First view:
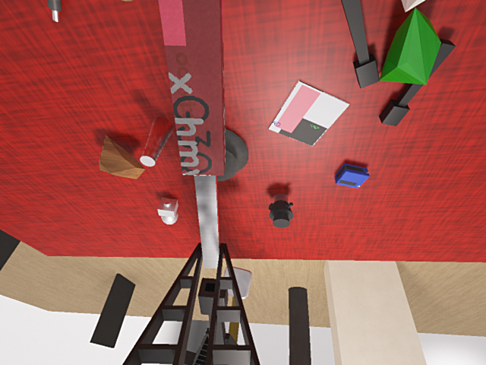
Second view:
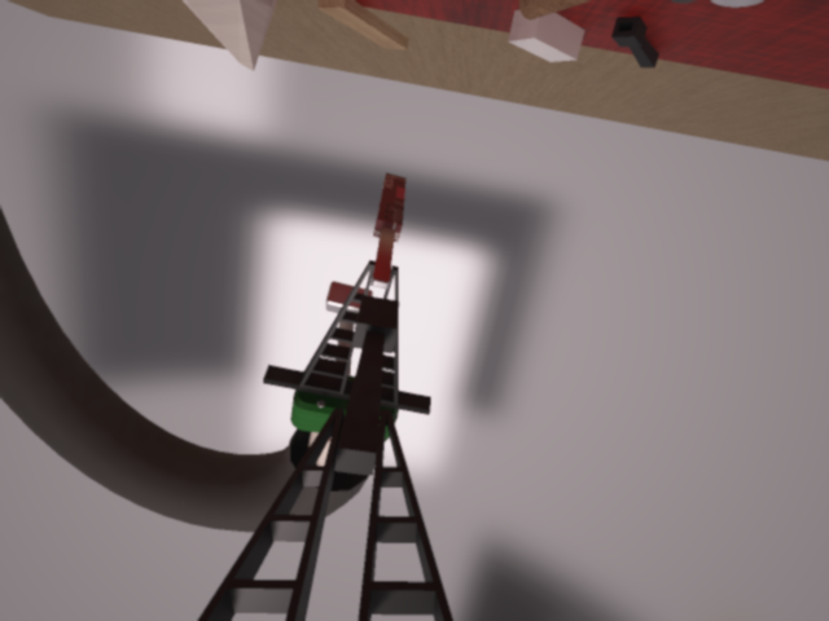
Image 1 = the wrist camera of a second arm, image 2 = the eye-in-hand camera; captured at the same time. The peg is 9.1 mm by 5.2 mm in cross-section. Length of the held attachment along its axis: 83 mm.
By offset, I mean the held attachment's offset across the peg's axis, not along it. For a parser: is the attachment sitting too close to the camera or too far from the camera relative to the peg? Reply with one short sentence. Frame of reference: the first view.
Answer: It is too far from the camera.
